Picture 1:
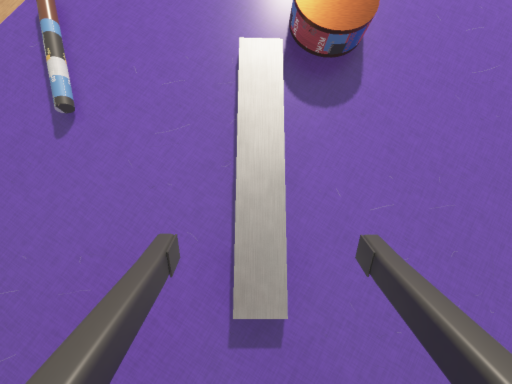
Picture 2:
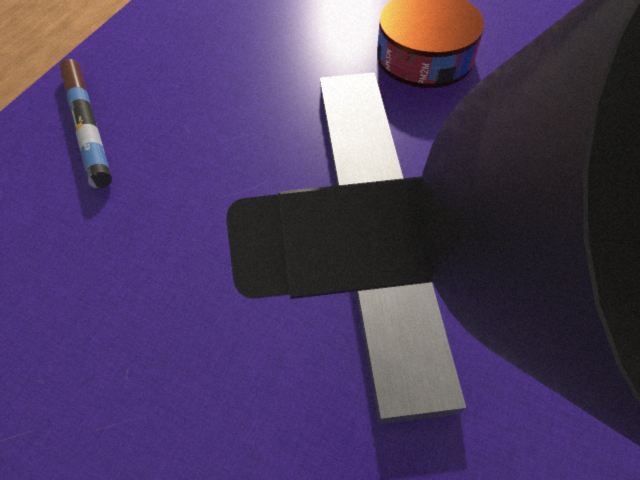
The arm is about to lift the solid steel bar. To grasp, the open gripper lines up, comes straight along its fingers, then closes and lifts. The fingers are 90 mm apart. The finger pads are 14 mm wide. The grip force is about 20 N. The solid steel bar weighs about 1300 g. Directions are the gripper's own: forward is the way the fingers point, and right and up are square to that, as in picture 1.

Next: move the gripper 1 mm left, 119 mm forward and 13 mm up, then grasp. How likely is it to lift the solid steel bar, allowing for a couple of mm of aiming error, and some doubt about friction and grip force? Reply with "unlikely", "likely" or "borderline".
likely

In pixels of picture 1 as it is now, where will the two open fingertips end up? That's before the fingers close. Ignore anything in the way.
(211, 157) and (307, 158)

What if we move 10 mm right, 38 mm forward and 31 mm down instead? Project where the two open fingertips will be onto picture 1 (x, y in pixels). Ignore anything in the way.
(213, 249) and (341, 249)

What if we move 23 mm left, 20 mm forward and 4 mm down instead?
(148, 230) and (302, 231)

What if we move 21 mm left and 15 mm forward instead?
(148, 228) and (309, 229)

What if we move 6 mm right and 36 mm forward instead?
(203, 211) and (342, 212)
